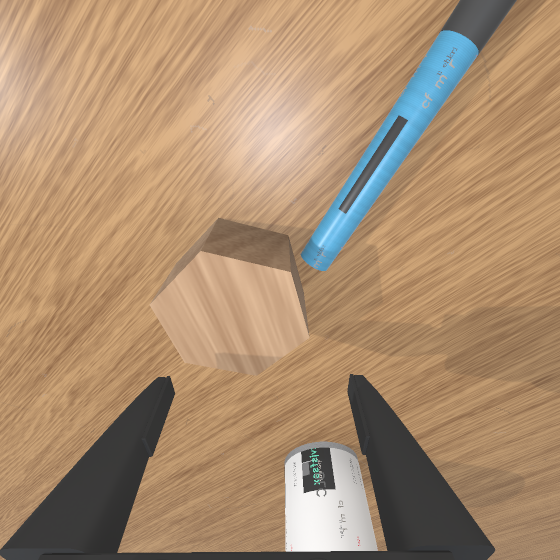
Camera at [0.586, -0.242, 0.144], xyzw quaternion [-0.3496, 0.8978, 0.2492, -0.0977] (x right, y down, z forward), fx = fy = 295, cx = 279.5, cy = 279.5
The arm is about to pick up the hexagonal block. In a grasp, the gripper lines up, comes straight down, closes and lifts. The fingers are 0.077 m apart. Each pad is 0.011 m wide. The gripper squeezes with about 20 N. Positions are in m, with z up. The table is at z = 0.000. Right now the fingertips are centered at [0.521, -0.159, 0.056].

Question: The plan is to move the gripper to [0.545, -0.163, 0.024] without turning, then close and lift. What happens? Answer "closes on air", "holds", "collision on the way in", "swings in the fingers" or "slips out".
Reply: holds

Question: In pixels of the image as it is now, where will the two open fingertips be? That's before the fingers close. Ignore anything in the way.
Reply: [155, 305] and [309, 303]

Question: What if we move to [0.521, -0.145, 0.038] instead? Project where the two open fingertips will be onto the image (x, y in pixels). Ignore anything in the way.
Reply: [170, 368] and [321, 366]

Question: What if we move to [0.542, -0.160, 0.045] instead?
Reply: [141, 340] and [313, 338]

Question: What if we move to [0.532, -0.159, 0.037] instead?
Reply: [165, 342] and [325, 340]

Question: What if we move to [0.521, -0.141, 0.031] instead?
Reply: [169, 363] and [313, 361]
